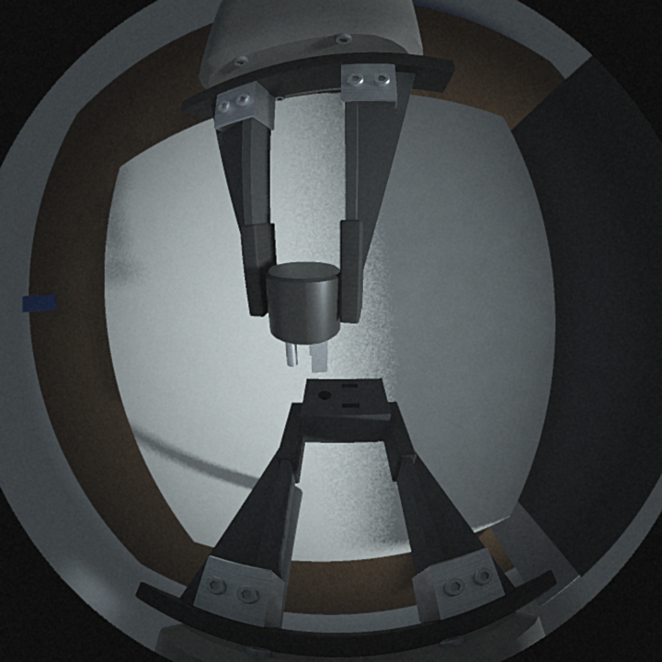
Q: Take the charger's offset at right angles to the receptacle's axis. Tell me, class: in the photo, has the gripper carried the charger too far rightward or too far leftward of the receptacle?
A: It has carried it too far leftward.
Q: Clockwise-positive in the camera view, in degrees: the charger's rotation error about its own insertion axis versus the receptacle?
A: -10°
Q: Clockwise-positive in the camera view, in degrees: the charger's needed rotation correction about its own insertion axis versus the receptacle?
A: 10°
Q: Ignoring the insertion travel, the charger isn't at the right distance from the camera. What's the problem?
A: It's too far from the camera.
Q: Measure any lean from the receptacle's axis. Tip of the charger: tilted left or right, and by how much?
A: Left by 2°
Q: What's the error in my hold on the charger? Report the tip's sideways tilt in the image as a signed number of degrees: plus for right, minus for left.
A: -2°
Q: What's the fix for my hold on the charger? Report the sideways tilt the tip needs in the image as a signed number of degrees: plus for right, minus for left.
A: 2°
